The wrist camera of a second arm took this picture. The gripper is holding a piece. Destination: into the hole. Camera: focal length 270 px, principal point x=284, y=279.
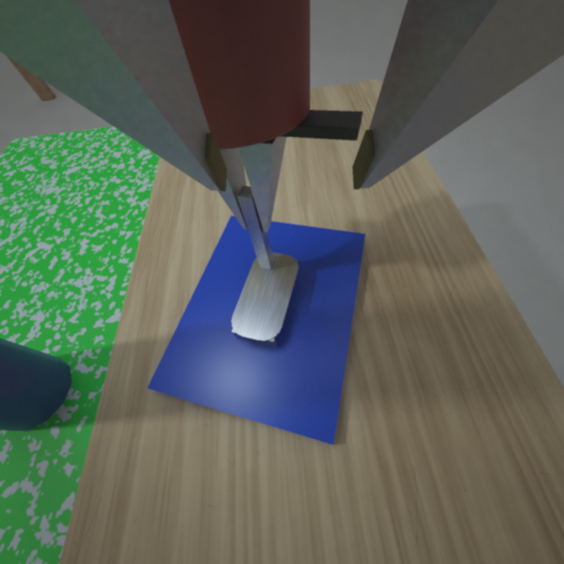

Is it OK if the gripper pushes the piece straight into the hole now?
Yes. It's lined up and straight, so slide it straight in.
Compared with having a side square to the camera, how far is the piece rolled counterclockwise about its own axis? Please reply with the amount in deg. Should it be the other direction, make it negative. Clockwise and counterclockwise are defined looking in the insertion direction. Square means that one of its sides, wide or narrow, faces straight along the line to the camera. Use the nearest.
-30
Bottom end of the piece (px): x=267, y=264
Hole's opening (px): x=267, y=264
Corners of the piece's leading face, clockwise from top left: x=263, y=259, x=274, y=260, x=270, y=269, x=260, y=268
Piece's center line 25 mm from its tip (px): x=262, y=248
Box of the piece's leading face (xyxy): [260, 259, 274, 269]
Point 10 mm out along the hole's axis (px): x=265, y=258
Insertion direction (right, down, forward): [0.09, 0.51, 0.85]
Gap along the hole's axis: 0 mm
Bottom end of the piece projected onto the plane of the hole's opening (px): x=267, y=264
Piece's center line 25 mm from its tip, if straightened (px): x=262, y=248
